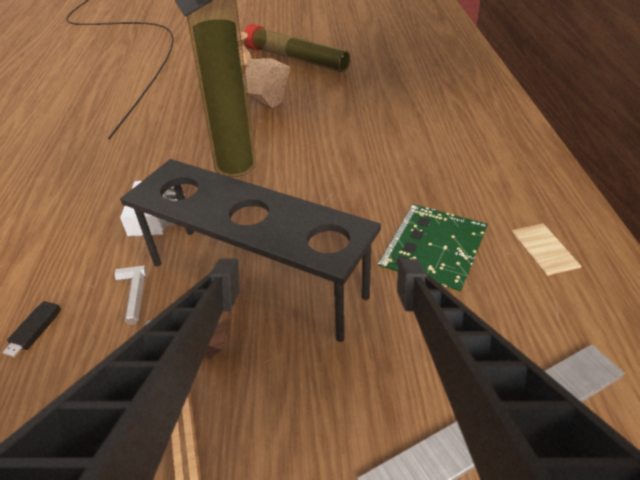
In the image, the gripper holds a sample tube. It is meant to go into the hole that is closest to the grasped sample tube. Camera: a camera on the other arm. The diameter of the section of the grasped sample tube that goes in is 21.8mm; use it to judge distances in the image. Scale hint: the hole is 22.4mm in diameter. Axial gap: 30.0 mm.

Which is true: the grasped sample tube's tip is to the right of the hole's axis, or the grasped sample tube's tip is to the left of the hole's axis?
left

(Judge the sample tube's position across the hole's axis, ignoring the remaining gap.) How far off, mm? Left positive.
2.8 mm

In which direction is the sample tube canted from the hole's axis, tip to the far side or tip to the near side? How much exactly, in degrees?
near side, 3°

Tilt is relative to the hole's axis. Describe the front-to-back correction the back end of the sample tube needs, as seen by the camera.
Leaning toward the camera

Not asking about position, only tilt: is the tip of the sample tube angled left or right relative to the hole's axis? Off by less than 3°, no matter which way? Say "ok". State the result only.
ok

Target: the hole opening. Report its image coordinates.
(249, 211)

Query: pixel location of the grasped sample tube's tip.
(235, 166)

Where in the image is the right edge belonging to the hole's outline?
(268, 208)

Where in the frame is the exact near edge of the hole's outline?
(251, 224)

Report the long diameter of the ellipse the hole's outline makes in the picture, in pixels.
40 px

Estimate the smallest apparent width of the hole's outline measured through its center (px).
25 px

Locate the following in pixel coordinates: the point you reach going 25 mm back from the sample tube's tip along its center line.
(229, 122)

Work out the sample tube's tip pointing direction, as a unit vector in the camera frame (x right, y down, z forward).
[0.03, 0.77, 0.64]

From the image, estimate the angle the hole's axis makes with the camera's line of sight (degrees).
51°

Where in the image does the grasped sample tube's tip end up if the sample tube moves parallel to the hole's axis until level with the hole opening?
(243, 211)

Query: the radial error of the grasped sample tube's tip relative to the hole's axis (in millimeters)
3.1 mm
